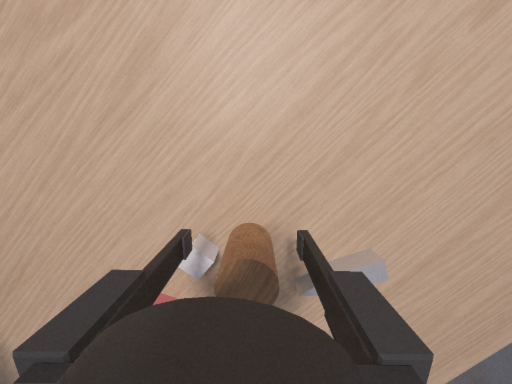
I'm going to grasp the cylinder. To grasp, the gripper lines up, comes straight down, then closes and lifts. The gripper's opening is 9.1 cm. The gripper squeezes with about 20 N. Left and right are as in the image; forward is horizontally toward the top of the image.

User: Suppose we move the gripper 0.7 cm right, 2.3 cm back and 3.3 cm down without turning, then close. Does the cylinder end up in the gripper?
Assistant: Yes.

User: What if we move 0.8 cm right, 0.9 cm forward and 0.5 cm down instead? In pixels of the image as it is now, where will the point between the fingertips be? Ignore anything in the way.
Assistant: (253, 227)

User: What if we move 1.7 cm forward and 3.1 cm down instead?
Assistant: (246, 210)
